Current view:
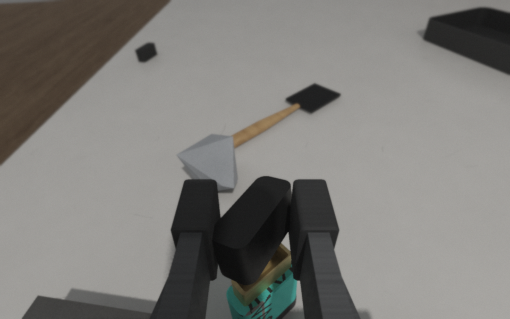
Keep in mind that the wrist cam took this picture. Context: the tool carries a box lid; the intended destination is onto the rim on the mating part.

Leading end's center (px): [260, 243]
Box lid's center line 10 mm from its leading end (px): [254, 217]
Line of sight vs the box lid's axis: 43°
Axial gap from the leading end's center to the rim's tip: 23 mm
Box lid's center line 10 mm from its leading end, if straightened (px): [258, 221]
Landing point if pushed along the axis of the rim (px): [263, 281]
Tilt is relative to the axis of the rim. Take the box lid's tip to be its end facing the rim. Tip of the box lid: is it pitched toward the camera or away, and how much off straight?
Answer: Toward, 9°
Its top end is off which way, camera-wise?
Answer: Away from the camera.
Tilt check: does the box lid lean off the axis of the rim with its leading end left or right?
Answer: Right
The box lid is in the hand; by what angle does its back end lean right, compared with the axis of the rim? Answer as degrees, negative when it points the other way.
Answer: -5
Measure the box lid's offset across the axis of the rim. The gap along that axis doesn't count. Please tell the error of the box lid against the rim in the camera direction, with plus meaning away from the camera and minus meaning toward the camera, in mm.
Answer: -5 mm
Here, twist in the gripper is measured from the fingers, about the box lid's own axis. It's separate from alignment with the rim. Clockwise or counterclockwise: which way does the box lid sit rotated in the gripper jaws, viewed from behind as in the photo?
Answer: Clockwise
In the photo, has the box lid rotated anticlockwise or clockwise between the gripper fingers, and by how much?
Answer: It has rotated 32° clockwise between the fingers.
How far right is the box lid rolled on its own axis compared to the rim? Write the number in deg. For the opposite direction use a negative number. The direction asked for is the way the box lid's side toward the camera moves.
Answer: 19
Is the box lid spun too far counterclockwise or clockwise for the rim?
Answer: Counterclockwise
